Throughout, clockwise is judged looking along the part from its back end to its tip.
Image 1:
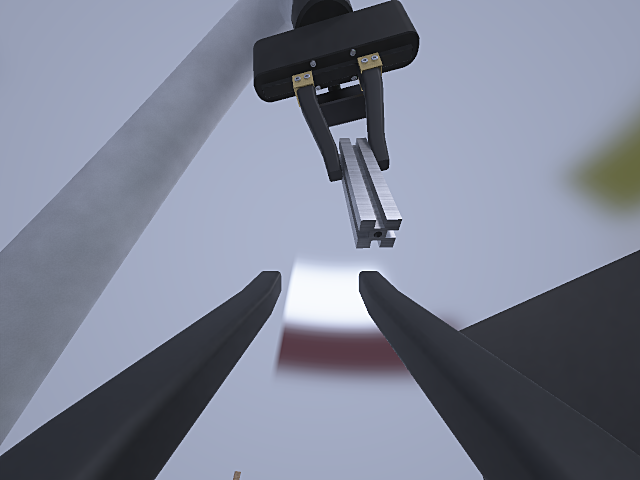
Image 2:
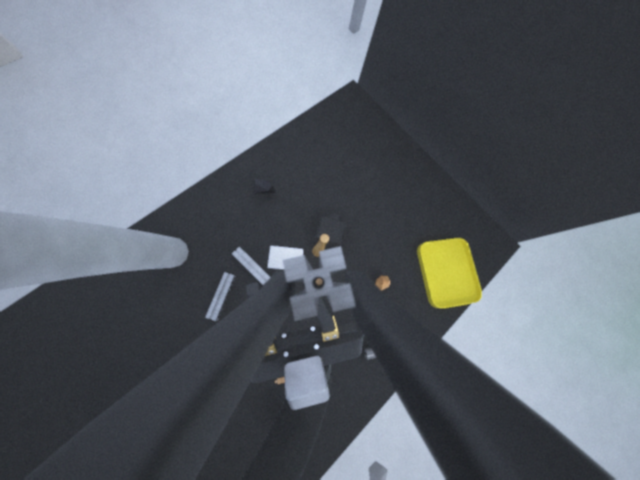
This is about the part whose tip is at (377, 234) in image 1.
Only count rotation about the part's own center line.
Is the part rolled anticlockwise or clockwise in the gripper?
anticlockwise
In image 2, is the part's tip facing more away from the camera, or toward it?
away
